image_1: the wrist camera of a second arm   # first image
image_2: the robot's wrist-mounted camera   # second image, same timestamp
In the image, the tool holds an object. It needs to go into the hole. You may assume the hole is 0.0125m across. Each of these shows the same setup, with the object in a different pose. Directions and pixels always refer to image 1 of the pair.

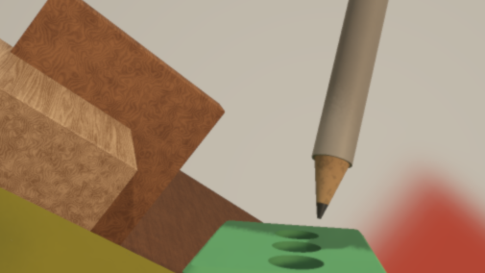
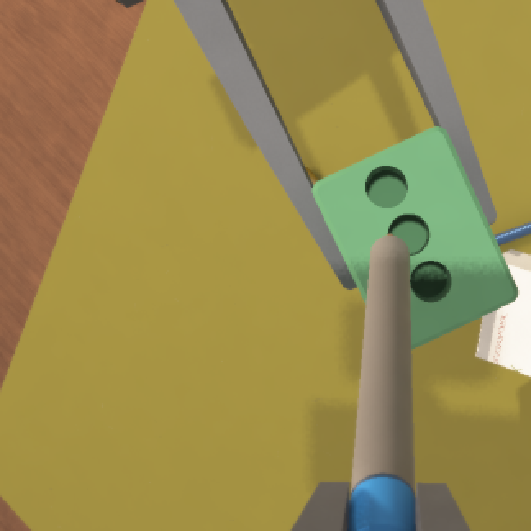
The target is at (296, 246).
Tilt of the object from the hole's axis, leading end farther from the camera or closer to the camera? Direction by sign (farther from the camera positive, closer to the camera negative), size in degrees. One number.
-19
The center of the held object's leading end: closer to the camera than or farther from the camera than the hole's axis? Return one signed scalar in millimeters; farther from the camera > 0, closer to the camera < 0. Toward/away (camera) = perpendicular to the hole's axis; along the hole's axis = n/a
-2.2
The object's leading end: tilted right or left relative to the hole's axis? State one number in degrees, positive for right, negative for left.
-9

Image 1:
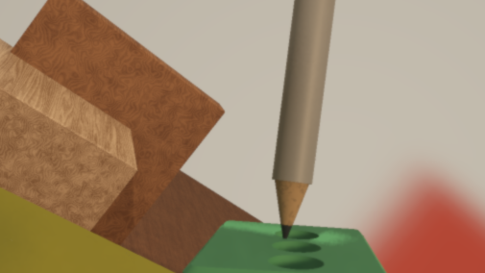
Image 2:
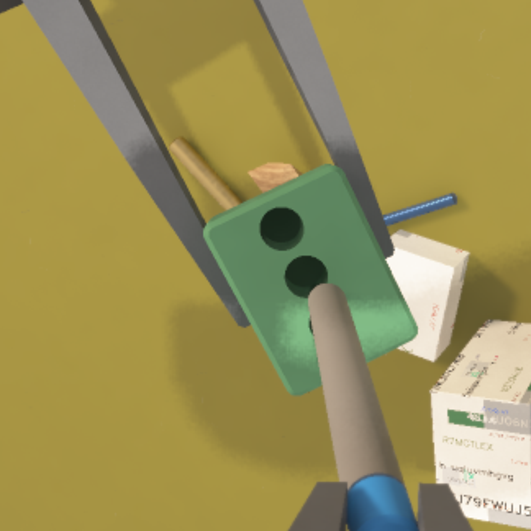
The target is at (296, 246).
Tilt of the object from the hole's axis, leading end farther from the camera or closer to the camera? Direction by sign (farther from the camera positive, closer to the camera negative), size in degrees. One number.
-7
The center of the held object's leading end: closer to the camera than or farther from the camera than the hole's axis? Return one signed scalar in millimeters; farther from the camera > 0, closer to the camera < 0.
4.5
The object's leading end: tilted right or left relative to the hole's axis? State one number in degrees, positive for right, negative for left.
-3

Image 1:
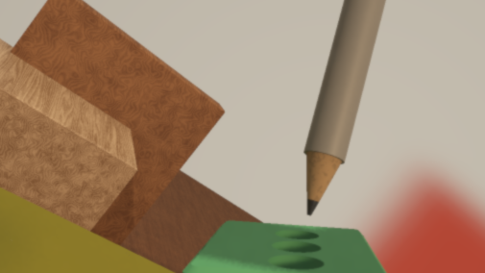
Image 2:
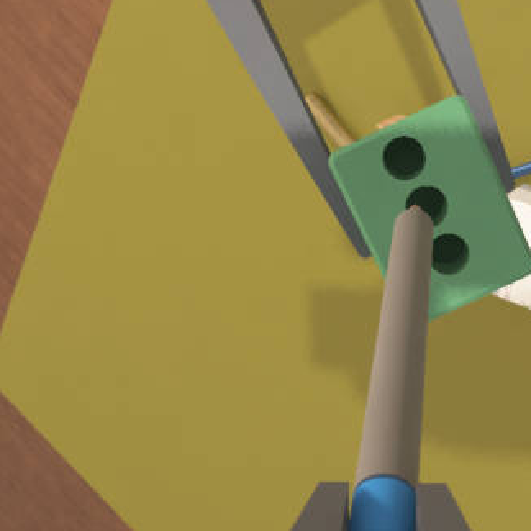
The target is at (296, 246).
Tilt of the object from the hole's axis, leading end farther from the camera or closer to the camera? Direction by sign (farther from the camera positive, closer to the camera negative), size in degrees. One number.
-14
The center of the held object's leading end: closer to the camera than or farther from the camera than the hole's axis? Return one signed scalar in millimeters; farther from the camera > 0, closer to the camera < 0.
-2.6
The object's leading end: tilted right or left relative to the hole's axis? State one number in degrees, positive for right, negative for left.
-10

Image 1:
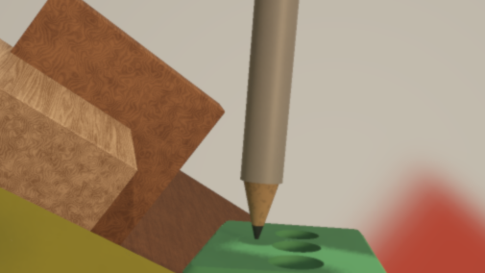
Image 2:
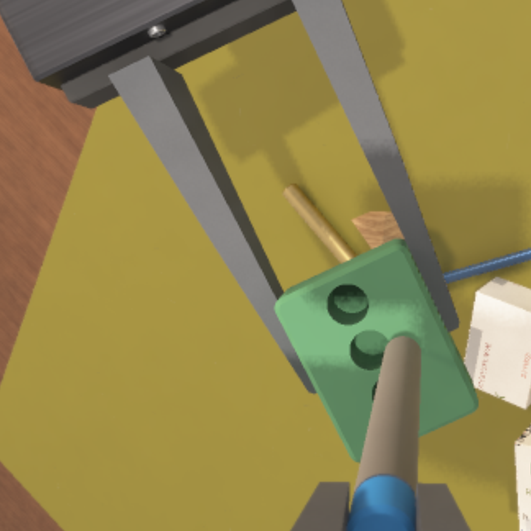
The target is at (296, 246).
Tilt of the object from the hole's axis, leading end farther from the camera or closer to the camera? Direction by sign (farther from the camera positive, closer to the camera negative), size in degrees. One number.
1
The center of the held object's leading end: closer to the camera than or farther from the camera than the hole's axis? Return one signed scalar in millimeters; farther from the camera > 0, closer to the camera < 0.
2.6
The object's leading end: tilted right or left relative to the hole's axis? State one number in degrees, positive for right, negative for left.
-1

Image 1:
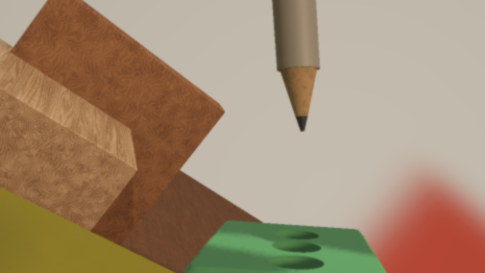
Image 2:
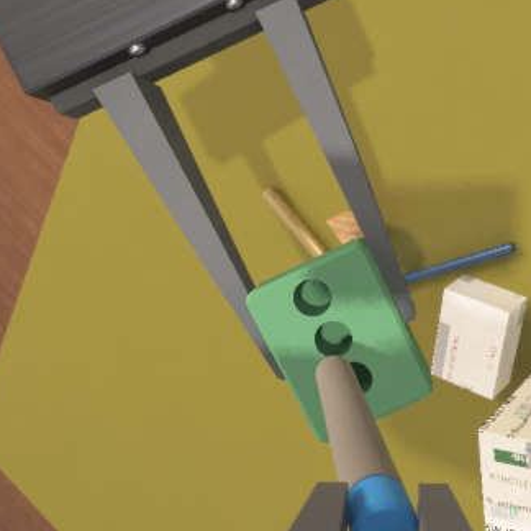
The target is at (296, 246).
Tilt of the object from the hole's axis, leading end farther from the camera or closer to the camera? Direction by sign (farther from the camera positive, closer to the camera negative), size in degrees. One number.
-1
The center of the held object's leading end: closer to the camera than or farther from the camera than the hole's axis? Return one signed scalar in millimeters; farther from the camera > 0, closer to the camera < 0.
1.8
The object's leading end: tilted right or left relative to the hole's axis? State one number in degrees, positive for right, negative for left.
8
